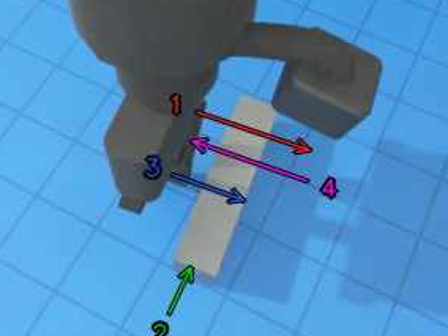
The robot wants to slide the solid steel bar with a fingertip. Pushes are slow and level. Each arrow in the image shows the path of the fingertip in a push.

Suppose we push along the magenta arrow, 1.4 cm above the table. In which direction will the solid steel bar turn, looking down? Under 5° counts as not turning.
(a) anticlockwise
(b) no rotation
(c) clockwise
a
